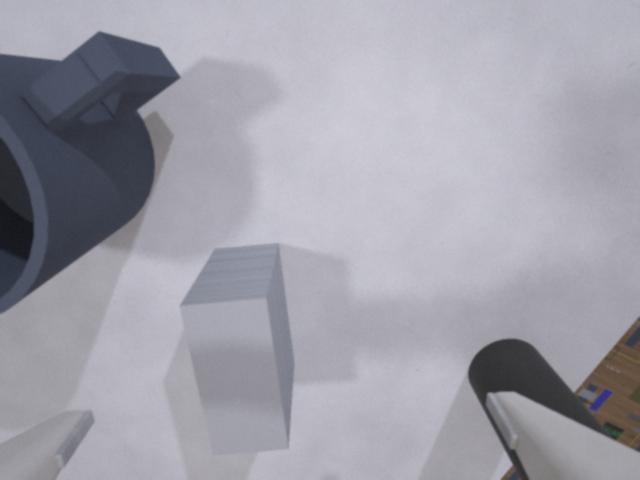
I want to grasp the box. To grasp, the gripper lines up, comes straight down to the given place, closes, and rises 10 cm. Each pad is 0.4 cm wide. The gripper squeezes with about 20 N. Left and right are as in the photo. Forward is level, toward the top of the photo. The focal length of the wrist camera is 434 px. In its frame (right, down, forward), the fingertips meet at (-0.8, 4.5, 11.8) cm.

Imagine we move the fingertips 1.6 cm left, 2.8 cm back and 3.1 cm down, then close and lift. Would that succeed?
No

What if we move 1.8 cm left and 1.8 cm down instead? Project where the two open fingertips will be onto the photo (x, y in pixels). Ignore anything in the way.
(61, 375) and (405, 360)

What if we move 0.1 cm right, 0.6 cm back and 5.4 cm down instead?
(165, 329) and (436, 318)

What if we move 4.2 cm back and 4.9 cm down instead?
(167, 413) and (427, 402)

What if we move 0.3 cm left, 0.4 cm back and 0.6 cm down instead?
(94, 410) and (464, 394)
